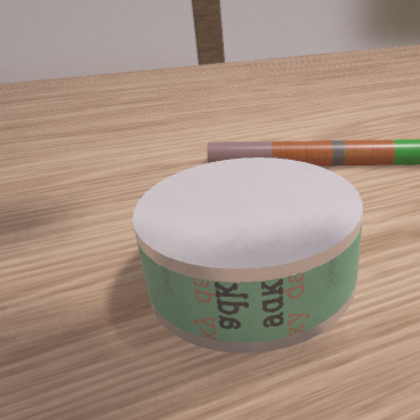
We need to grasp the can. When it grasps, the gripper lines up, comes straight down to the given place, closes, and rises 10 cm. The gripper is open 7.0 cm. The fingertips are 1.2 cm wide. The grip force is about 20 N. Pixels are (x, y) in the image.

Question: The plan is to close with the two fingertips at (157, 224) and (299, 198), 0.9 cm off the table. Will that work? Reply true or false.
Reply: false
